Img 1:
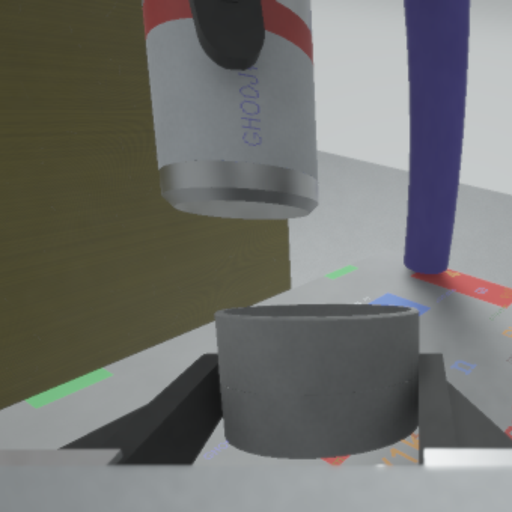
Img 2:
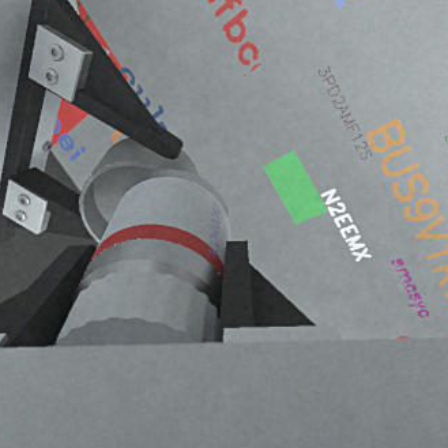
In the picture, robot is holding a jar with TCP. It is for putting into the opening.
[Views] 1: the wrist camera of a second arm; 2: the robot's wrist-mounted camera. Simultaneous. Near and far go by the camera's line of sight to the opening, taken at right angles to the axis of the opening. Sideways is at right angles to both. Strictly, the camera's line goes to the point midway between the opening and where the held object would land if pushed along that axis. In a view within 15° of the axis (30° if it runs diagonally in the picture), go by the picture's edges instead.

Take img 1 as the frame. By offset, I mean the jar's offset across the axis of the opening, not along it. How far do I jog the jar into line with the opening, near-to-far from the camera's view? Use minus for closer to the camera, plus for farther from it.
-14.5 mm

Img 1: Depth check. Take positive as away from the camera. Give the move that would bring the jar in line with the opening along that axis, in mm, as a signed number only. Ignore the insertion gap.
-14.5

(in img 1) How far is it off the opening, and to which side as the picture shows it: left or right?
14.2 mm to the left
